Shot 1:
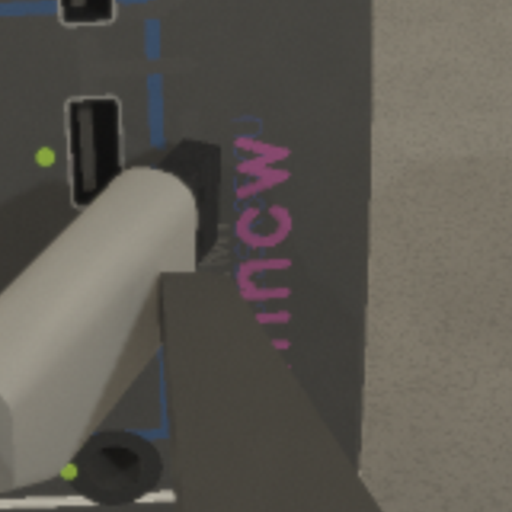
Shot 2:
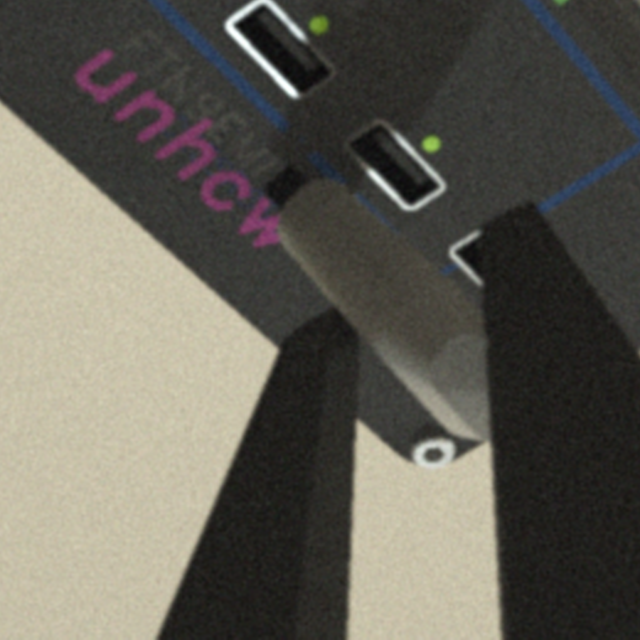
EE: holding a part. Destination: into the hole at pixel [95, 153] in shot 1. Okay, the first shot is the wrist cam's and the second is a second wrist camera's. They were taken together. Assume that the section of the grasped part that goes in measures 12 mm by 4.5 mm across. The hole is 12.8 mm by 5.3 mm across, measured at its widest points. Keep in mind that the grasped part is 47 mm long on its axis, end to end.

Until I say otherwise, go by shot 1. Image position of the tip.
[200, 189]
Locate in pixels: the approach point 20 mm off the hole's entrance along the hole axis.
[98, 242]
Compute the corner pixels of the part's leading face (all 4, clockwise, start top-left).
[182, 136], [222, 144], [218, 241], [180, 232]
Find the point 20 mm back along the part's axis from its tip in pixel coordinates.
[121, 282]
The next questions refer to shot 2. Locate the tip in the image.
[304, 209]
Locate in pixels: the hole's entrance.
[395, 165]
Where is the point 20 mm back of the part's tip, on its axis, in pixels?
[366, 271]
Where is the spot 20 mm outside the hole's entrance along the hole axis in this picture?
[404, 281]
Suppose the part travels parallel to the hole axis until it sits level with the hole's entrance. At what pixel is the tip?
[305, 193]
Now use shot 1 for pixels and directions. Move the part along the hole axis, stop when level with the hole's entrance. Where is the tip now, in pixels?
[198, 178]
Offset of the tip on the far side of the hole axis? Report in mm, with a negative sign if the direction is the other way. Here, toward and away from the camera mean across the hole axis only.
4.4
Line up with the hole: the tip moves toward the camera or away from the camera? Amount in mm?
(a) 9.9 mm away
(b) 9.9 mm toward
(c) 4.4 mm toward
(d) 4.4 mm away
c
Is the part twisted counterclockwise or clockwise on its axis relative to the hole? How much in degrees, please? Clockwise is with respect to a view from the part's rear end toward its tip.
Clockwise, 4 degrees
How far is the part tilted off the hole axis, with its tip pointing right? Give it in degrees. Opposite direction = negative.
27
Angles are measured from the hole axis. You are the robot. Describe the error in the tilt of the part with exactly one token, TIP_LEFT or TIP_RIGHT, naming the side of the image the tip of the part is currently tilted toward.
TIP_RIGHT
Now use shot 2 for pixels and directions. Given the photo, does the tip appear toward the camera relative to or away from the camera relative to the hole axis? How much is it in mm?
Away, 3.6 mm
